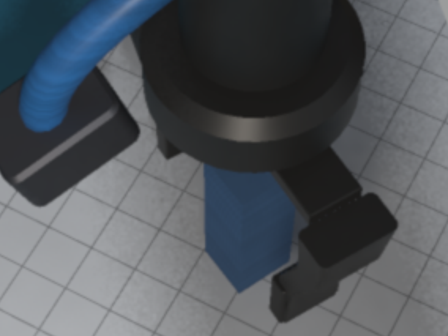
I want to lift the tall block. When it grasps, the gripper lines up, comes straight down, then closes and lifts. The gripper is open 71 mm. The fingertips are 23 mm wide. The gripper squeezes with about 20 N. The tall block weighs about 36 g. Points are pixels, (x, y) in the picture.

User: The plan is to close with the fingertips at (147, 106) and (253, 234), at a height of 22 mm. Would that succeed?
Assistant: No.
